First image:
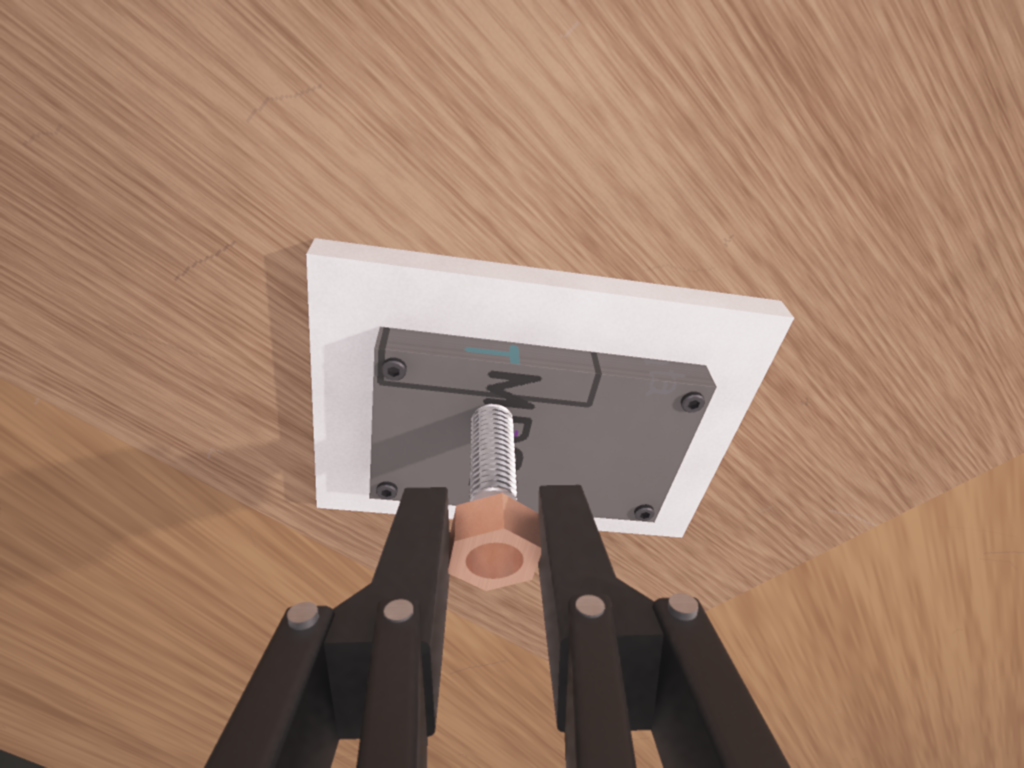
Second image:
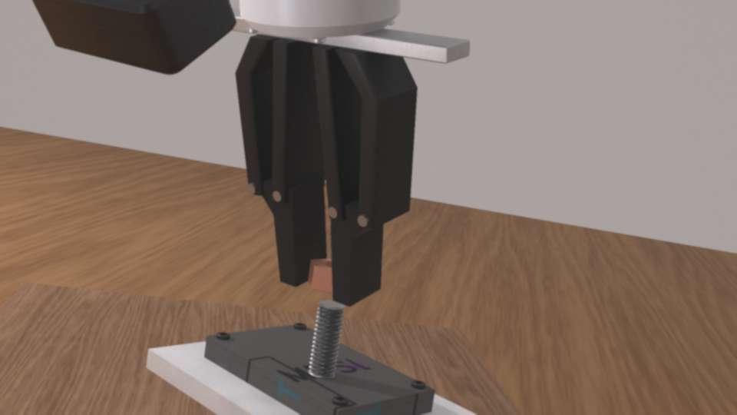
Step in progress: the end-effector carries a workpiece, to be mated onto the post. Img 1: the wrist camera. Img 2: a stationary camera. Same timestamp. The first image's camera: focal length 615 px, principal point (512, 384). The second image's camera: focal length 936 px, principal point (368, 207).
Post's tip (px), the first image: (493, 505)
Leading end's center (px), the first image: (493, 524)
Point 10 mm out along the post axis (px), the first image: (493, 538)
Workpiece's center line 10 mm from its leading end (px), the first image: (494, 560)
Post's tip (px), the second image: (331, 303)
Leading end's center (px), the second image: (331, 287)
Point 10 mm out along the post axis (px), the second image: (335, 281)
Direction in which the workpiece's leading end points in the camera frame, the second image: [-0.13, 0.98, 0.16]
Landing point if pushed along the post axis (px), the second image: (328, 304)
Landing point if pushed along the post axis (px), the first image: (493, 499)
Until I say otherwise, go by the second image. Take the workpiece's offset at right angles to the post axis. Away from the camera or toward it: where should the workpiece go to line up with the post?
Away from it
